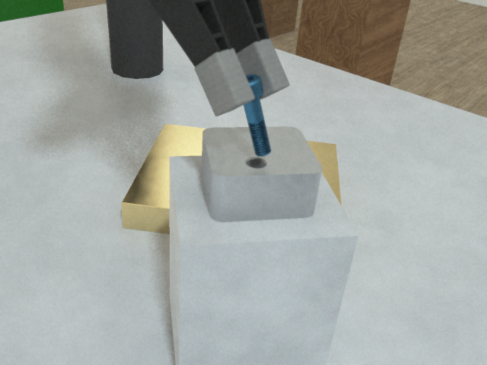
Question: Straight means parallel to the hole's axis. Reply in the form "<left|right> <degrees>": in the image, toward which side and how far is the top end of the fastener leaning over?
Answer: left 16.8

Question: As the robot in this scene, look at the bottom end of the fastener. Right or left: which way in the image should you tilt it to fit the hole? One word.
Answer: left

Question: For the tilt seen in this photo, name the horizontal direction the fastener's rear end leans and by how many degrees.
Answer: Left, 16.8°

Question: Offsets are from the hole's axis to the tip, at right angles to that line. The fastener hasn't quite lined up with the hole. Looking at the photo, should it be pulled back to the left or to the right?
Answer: It should be pulled back to the left.

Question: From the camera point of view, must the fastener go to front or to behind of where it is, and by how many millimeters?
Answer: To behind, 2.1 mm

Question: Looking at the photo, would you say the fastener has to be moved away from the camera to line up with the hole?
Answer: Yes

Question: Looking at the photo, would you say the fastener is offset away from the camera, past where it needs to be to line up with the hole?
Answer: No
